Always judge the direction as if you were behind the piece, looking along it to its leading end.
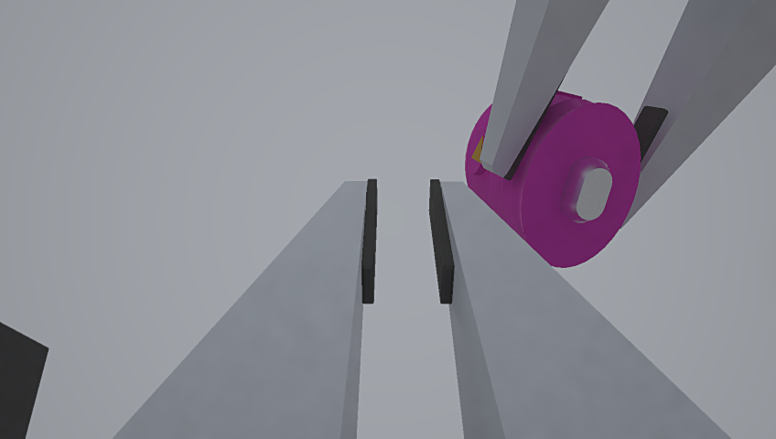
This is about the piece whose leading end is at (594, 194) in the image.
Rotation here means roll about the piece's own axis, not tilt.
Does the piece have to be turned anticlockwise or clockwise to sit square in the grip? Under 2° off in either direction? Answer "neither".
Anticlockwise
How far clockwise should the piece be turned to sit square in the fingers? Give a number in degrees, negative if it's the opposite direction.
-13
